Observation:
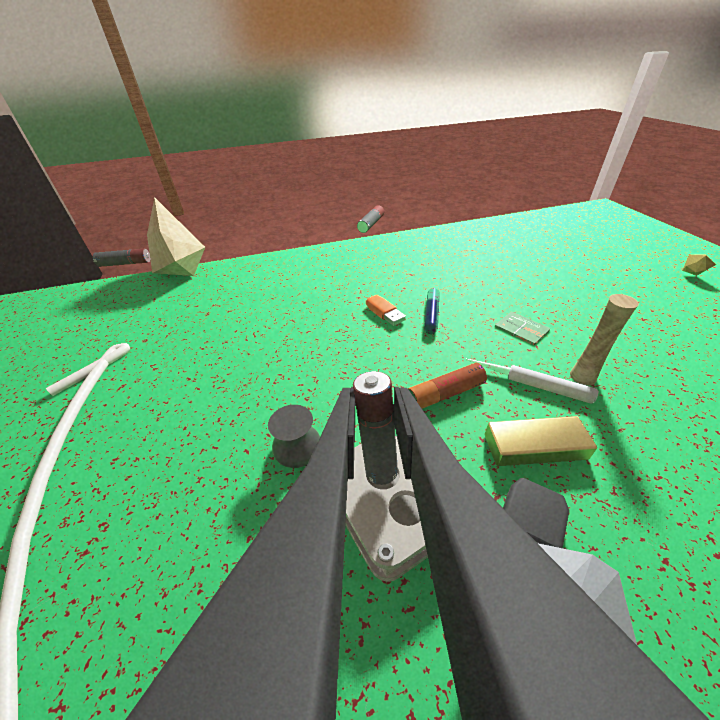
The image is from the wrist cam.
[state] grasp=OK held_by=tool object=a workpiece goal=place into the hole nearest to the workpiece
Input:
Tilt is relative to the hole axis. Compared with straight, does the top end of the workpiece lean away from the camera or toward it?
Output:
away
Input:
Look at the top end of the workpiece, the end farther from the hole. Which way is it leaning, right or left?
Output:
Left
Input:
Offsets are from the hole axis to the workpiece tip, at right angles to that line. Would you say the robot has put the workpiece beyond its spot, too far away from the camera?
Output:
No
